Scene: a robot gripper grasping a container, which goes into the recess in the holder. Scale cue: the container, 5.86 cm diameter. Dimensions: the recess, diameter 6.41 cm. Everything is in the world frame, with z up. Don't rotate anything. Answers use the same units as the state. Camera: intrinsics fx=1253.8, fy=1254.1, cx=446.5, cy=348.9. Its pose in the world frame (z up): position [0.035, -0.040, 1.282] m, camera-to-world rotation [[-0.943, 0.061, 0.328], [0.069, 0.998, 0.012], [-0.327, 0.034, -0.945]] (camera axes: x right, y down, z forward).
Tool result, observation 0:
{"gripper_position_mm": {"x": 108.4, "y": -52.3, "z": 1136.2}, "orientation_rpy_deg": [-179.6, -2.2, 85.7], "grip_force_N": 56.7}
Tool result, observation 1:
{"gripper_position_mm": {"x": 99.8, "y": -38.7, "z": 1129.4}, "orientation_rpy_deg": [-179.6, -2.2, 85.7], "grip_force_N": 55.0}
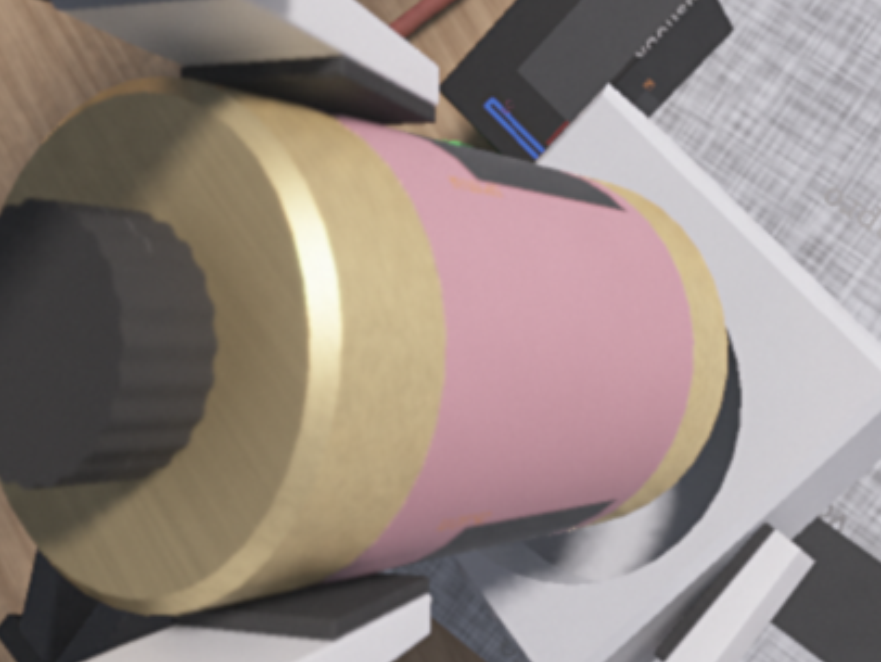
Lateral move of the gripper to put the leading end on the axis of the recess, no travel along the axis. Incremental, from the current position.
{"x": 6.5, "y": 7.3, "z": 0.3}

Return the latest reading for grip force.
55.0 N
